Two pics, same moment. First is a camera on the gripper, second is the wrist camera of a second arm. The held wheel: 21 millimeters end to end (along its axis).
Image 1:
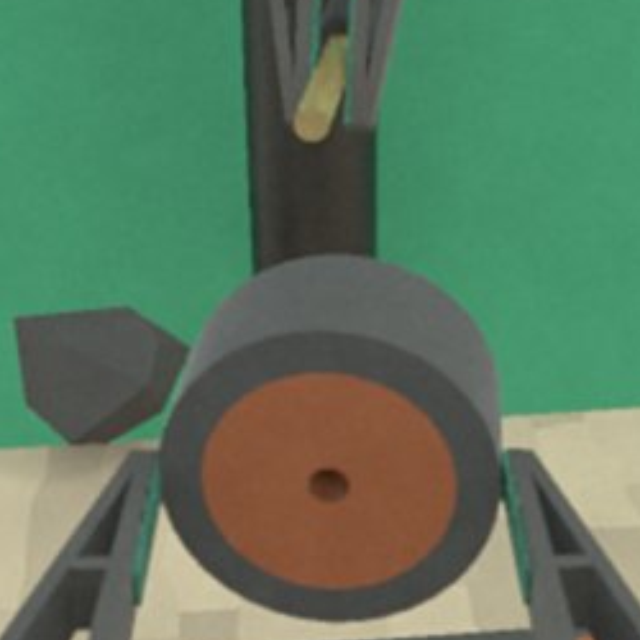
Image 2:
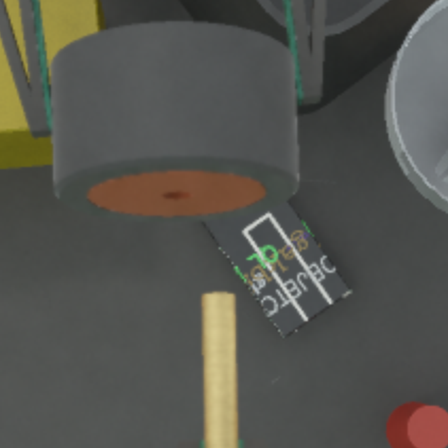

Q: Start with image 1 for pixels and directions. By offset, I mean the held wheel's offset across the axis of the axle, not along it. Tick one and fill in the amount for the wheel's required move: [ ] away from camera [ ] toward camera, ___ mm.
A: Toward camera, 26 mm
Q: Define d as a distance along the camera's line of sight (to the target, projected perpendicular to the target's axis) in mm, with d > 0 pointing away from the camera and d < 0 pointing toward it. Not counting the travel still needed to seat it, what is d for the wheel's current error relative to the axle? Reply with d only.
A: 26
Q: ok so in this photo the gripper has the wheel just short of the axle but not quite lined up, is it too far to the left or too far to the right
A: too far to the right
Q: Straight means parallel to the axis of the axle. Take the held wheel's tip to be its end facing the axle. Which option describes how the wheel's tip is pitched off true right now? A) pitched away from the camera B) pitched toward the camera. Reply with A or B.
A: B
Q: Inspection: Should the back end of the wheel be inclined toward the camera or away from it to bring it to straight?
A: The back end should be inclined 2° toward the camera.
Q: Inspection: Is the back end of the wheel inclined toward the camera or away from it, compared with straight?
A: The back end is inclined 2° away from the camera.
